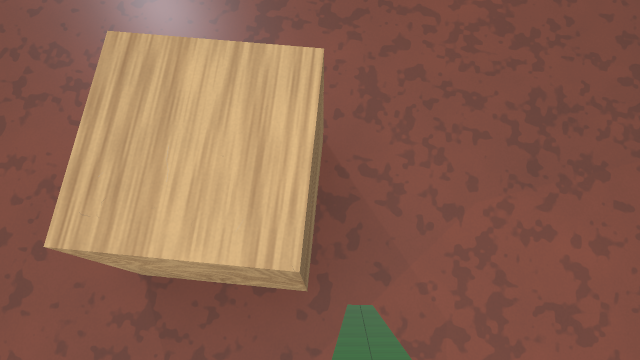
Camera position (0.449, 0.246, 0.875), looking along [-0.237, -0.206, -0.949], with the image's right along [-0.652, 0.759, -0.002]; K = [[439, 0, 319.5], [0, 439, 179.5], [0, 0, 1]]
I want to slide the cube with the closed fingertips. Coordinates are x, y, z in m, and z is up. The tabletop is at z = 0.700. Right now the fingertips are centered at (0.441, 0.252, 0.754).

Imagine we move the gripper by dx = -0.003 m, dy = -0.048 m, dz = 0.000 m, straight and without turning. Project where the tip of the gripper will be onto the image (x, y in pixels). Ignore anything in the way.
(234, 194)

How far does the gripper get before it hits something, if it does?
About 0.016 m

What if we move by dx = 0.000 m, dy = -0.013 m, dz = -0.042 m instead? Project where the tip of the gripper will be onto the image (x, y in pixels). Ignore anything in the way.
(320, 294)

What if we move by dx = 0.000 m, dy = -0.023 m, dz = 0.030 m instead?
(284, 240)

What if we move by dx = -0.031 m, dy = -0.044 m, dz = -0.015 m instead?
(310, 154)

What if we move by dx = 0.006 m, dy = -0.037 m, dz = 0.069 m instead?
(146, 148)

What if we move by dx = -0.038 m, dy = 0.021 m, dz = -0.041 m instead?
(459, 276)

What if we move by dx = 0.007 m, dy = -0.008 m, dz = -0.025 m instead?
(318, 320)

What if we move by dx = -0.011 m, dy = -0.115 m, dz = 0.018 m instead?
(75, 10)
